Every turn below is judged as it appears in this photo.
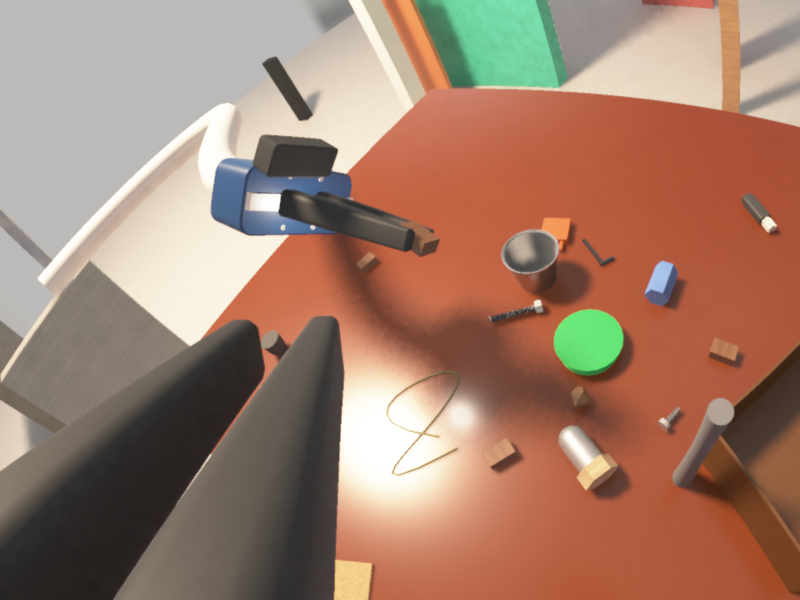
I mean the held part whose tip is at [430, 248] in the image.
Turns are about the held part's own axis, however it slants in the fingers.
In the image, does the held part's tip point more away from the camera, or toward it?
Toward
